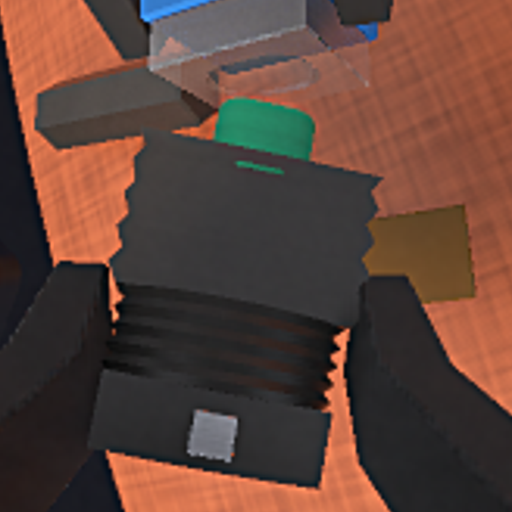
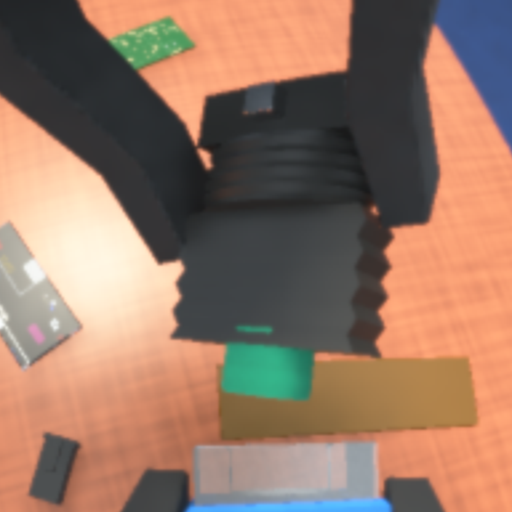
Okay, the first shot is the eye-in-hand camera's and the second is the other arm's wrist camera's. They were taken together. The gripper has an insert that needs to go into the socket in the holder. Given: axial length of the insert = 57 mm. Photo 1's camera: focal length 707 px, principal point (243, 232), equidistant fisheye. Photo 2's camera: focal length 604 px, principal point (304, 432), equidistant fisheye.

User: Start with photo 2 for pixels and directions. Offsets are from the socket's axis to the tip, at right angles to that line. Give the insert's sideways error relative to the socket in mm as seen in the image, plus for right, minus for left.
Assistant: -2.2 mm
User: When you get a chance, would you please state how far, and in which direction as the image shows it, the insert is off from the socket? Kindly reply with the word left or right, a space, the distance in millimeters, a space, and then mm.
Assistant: left 2.2 mm
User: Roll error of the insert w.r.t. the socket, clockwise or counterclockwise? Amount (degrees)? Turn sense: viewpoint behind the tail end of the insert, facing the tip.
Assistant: clockwise, 38°
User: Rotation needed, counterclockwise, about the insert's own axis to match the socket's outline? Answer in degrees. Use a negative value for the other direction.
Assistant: +38
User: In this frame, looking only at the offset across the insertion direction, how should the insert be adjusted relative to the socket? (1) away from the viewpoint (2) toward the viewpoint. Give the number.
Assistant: 1
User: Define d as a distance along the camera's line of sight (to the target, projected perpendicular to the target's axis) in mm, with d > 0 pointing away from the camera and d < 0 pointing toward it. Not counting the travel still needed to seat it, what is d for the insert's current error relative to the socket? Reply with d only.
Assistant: -2.8
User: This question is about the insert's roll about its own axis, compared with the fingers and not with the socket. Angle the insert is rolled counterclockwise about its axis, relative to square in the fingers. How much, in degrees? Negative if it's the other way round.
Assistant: -5
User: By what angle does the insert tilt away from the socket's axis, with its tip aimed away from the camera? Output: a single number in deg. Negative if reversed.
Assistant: +8
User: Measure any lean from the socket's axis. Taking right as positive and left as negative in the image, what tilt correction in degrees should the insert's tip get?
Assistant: 7°
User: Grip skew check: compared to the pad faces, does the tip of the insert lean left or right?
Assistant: left
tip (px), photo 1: (267, 117)
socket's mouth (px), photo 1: (262, 77)
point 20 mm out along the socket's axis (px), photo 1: (262, 187)
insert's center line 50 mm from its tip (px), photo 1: (209, 423)
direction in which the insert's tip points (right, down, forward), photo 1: [0.18, -0.95, 0.27]
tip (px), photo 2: (265, 395)
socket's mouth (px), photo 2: (278, 444)
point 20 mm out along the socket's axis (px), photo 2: (276, 336)
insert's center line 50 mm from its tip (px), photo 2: (295, 130)
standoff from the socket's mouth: 8.8 mm
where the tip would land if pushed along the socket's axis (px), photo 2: (266, 444)
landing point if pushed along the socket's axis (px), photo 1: (267, 69)
